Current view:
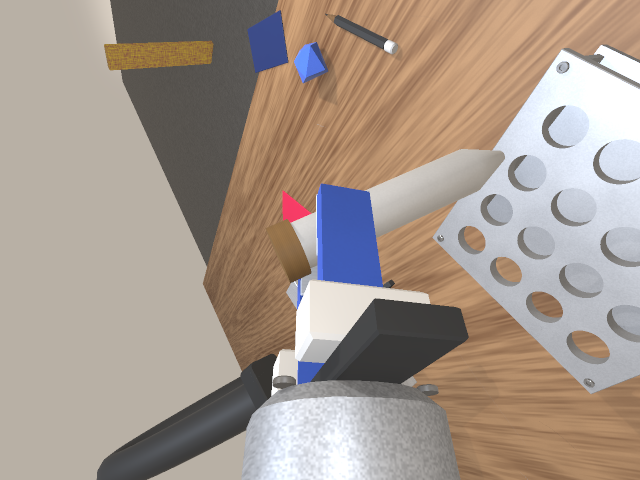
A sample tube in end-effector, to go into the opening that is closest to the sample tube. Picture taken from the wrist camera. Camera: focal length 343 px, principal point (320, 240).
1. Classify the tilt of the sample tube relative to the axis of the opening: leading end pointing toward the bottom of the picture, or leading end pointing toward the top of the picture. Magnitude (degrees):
up, 4°
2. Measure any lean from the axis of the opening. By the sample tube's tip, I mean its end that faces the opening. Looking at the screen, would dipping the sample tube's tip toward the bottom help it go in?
Yes
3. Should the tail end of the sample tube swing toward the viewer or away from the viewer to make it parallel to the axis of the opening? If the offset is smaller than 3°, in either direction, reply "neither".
toward
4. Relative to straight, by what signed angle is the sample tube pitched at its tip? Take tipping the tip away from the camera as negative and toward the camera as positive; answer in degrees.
+20°
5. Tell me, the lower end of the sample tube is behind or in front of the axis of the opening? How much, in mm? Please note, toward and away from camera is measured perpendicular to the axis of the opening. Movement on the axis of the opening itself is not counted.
behind, 4 mm
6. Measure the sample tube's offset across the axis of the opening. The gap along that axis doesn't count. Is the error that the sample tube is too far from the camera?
Yes
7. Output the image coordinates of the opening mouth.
(564, 127)
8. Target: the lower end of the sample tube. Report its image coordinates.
(500, 156)
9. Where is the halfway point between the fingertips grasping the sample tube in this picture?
(330, 221)
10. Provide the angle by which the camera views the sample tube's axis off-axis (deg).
51°
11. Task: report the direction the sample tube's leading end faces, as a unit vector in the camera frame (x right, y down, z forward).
[0.90, -0.40, 0.16]
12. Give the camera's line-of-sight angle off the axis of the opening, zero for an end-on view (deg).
22°
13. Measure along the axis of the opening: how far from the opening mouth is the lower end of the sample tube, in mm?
48 mm
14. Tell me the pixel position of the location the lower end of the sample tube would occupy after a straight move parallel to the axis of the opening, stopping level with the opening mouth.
(556, 135)
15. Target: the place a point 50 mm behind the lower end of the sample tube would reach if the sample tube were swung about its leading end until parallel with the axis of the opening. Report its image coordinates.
(417, 186)
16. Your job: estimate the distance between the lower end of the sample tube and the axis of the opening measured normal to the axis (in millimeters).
5 mm
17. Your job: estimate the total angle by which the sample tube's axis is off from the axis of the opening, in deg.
21°
